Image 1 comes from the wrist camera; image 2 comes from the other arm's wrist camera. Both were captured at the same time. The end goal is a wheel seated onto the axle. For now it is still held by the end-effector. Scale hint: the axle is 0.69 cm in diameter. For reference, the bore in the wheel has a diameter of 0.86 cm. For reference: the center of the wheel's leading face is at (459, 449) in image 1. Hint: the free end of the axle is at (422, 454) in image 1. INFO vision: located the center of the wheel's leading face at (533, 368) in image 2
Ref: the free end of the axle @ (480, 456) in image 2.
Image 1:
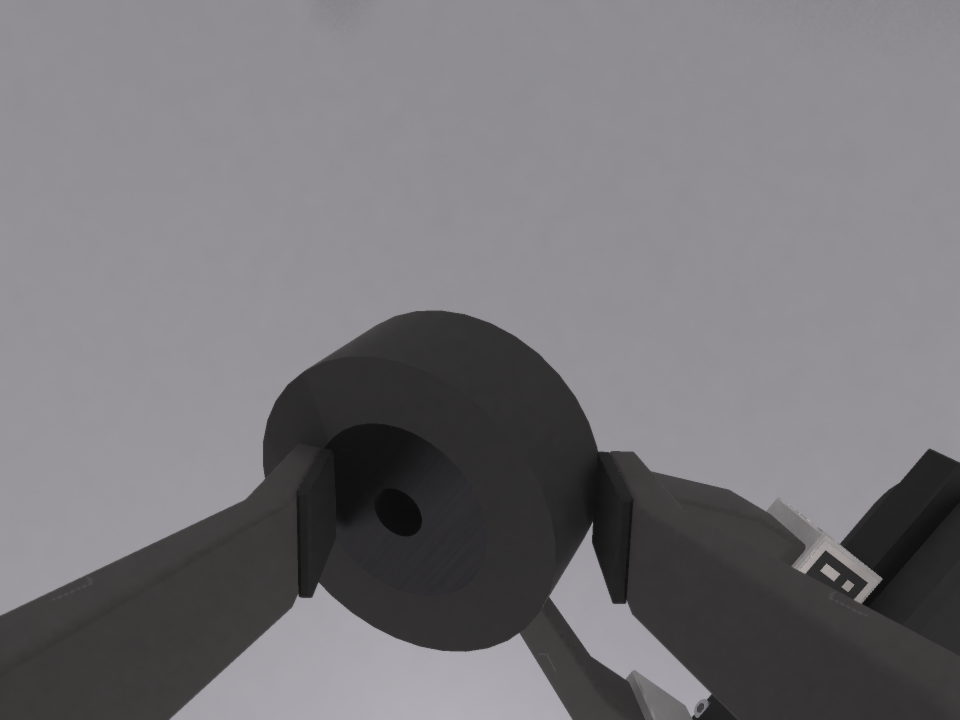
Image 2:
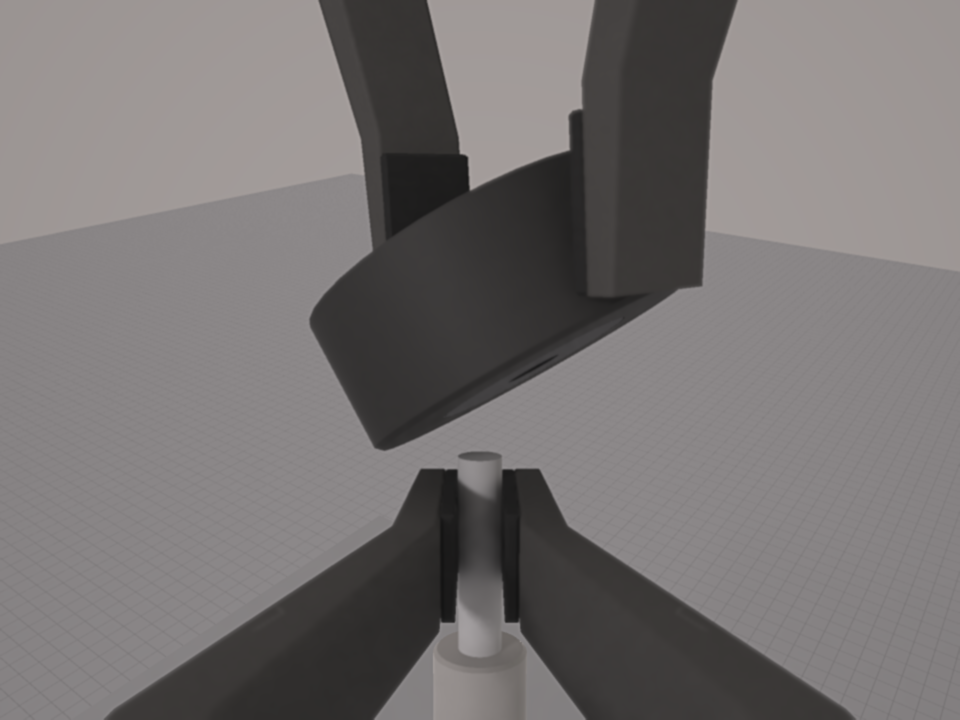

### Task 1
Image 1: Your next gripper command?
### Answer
Swing the wheel's rear end 26.5° right and 15.3° up in the image, pivoting on its leading end. Shift the wheel 7.3 mm left and 4.4 mm down in the image. Then guide it straight on.
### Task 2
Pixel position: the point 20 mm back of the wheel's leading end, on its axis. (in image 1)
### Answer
(400, 509)
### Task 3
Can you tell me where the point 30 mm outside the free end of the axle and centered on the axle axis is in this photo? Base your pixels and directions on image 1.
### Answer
(411, 502)
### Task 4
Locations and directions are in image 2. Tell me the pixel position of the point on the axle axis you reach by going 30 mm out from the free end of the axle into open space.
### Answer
(480, 260)
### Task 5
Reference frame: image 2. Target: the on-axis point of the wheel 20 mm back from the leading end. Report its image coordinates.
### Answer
(469, 253)
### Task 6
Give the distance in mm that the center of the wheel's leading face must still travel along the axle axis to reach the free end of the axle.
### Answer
14.0 mm
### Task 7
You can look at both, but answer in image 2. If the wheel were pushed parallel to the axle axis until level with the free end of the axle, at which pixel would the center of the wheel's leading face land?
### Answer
(532, 460)
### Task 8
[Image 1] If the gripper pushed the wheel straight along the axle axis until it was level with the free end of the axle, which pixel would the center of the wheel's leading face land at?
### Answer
(460, 431)
